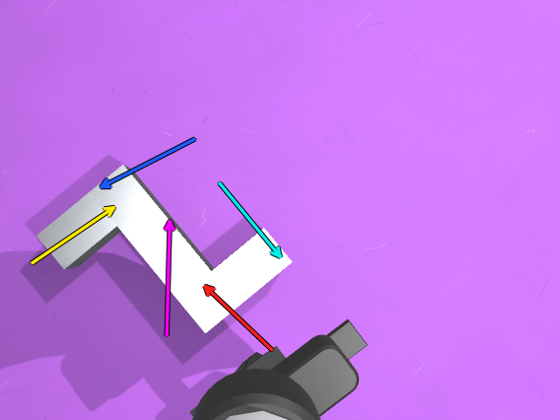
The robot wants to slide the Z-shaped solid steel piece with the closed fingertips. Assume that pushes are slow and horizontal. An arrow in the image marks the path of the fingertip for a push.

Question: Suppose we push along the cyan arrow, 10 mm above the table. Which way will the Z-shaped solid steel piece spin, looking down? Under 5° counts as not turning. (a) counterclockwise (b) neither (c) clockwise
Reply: c
